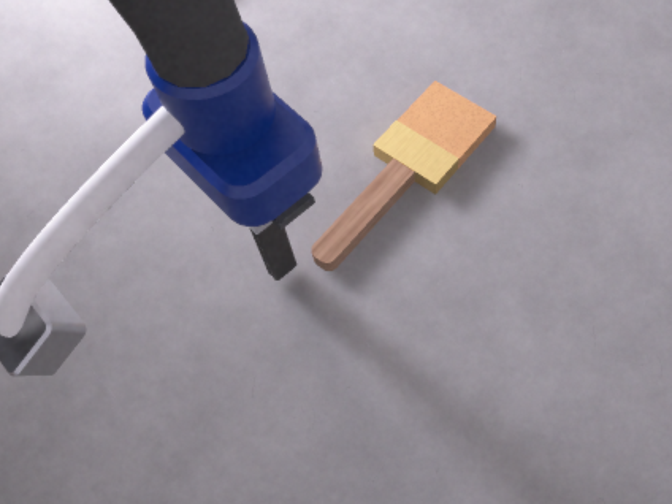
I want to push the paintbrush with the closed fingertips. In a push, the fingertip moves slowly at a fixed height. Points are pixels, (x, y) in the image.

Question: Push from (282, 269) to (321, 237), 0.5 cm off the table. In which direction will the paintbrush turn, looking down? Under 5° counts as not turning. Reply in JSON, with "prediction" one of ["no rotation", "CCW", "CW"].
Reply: {"prediction": "no rotation"}
